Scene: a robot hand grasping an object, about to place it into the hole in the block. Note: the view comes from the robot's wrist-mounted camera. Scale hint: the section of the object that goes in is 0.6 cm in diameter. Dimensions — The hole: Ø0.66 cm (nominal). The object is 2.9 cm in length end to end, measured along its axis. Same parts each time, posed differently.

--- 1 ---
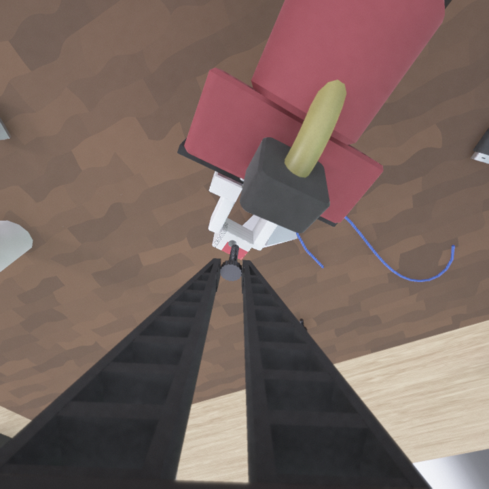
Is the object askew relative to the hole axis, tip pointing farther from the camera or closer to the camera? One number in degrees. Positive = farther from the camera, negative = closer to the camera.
1.3
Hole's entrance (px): [232, 243]

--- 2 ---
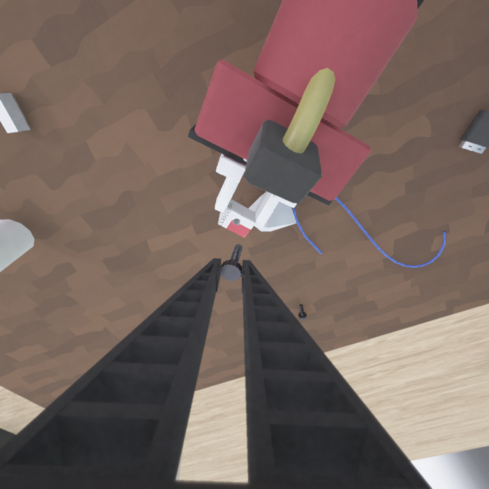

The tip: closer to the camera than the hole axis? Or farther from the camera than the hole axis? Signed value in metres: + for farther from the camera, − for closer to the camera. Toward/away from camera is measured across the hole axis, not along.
0.0036
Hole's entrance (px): [236, 221]

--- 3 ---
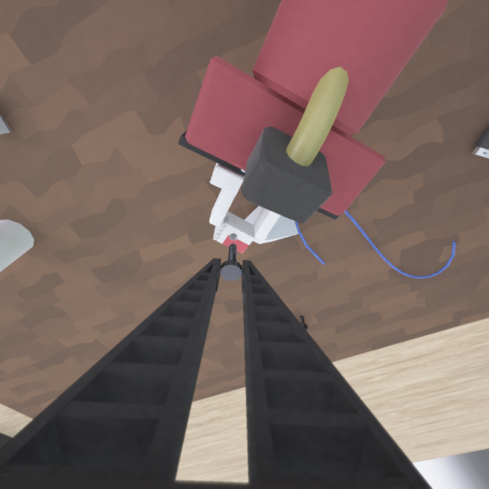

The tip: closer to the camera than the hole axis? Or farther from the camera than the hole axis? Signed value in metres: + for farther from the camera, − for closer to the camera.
0.0039

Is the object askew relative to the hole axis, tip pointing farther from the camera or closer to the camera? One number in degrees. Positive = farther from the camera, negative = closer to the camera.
0.0
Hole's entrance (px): [233, 236]

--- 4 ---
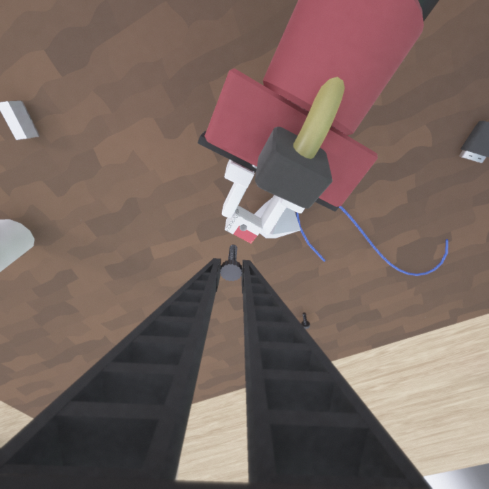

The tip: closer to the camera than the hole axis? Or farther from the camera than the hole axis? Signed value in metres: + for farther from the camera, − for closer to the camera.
0.0017

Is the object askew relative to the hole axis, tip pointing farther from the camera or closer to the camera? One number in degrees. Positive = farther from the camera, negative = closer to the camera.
0.0
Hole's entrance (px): [243, 227]

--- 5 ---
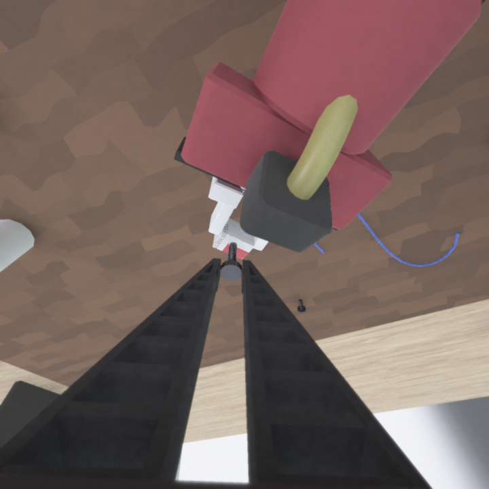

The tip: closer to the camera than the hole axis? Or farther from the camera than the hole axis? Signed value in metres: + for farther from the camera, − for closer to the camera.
-0.0015

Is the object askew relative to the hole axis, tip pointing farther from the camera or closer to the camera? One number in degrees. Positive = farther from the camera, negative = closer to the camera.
8.3
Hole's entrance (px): [233, 245]

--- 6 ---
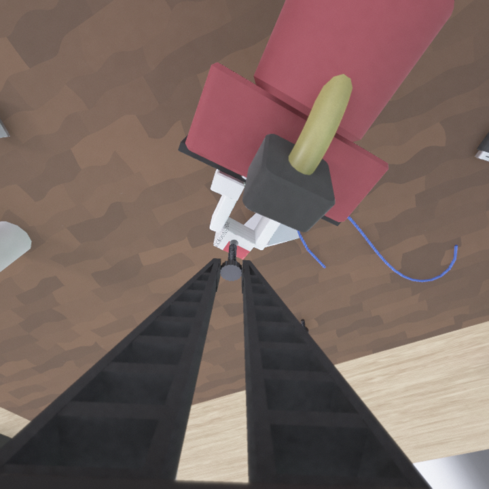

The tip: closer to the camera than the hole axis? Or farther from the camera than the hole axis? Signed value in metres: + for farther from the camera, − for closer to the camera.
0.0015

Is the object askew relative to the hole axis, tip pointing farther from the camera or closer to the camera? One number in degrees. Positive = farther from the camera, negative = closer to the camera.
0.0
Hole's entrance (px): [234, 243]

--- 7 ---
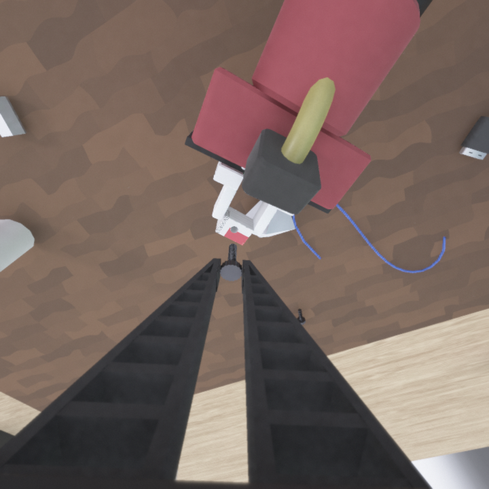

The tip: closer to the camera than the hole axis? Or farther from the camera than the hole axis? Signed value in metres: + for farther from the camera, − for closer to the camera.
0.0000

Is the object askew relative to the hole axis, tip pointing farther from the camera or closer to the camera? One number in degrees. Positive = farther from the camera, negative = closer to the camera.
0.0
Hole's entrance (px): [234, 229]

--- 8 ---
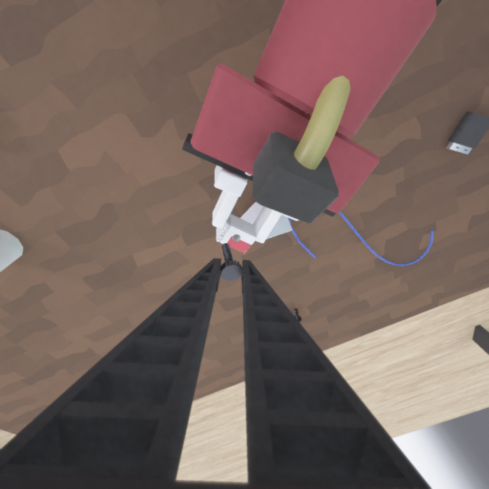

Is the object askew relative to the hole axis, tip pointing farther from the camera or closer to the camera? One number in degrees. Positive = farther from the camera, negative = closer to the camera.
-1.3
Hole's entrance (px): [236, 237]
